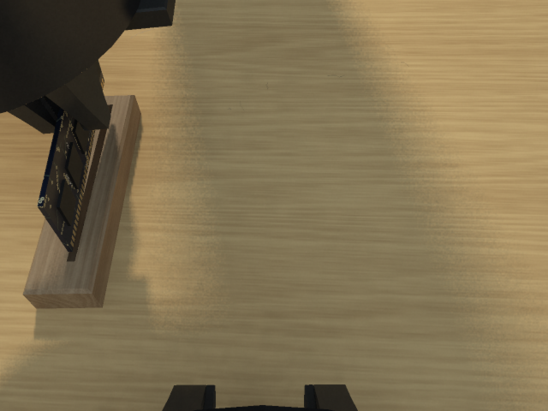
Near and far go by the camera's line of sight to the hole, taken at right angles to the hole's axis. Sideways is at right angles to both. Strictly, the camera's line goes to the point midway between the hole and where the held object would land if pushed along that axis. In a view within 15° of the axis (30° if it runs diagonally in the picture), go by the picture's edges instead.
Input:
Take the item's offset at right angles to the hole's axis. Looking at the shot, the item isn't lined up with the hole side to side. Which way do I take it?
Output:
Left
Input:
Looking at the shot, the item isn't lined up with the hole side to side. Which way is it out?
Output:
Right
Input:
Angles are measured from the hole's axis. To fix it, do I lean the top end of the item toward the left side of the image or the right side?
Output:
Left side
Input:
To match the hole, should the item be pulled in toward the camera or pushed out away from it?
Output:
Pulled in
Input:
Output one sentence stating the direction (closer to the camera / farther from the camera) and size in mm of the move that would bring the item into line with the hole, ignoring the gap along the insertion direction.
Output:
Move it 1 mm closer to the camera.
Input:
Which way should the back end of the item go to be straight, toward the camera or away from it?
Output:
Away from the camera, by 10.8°.
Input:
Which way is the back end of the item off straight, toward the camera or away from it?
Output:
Toward the camera, by 10.8°.
